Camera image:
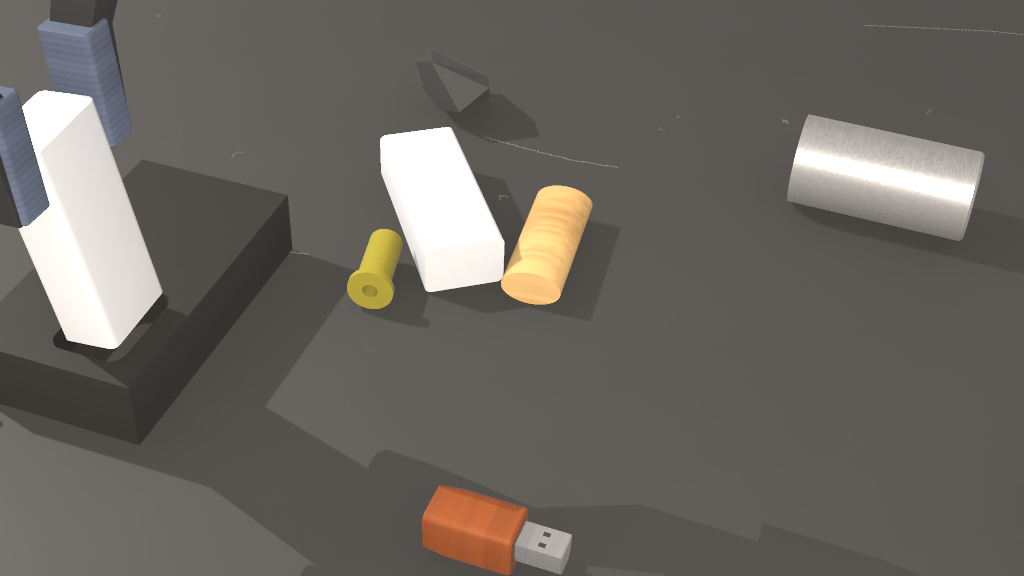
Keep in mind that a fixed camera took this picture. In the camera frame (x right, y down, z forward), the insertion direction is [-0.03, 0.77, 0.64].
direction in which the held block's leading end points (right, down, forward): [0.11, 0.75, 0.65]
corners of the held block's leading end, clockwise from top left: (114, 280), (165, 289), (115, 350), (63, 340)
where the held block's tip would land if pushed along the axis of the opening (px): (117, 324)

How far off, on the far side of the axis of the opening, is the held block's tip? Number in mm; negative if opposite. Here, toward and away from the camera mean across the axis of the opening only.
-2.2
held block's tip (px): (115, 314)
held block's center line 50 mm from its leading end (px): (54, 162)
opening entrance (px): (111, 320)
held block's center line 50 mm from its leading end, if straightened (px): (84, 159)

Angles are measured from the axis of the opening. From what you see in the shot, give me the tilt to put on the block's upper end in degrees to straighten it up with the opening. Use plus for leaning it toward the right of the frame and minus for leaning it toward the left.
8°

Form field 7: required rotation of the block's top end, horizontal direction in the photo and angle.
Right, 8°

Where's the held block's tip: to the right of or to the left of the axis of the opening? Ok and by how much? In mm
right, 1.1 mm

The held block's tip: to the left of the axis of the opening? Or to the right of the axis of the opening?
right
